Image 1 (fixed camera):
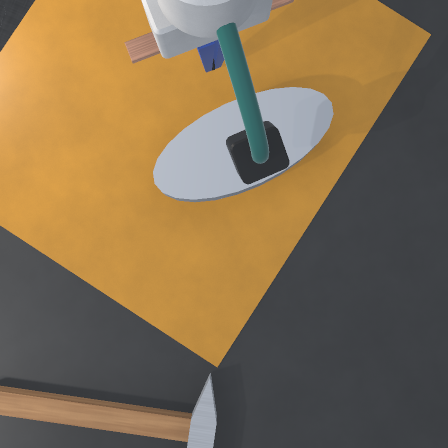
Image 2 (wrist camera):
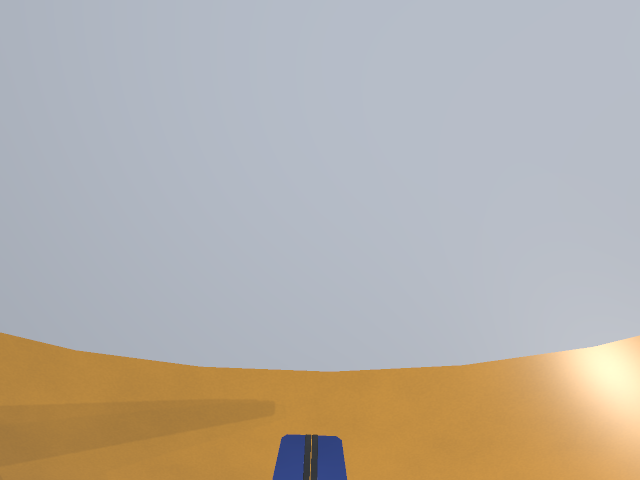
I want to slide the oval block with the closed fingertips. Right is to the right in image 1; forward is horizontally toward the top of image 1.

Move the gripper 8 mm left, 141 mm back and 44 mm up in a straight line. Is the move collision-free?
No.
